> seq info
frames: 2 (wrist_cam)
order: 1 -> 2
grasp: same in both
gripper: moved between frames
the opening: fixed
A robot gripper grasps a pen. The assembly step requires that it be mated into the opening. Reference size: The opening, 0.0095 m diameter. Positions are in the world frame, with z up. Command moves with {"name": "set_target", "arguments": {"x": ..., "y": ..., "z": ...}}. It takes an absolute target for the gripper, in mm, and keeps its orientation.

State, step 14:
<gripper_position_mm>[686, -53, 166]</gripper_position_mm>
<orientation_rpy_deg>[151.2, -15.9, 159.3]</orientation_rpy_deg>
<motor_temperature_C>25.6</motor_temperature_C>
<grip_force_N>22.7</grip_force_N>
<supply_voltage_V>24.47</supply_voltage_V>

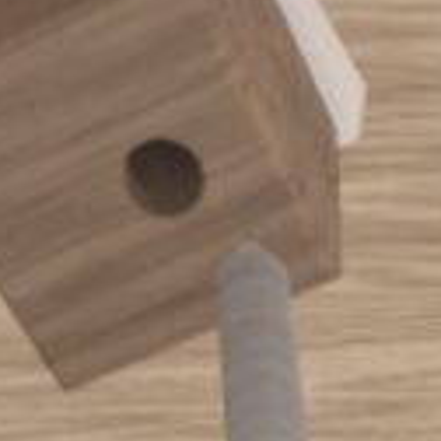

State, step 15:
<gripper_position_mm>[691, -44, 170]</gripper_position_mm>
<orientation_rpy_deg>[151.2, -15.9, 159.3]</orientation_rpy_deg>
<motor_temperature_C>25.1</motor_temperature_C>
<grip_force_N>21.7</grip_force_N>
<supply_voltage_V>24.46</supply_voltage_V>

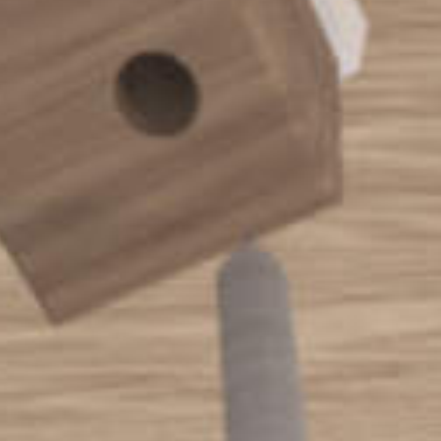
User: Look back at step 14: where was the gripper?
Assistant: [686, -53, 166]
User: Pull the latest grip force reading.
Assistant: 21.7 N
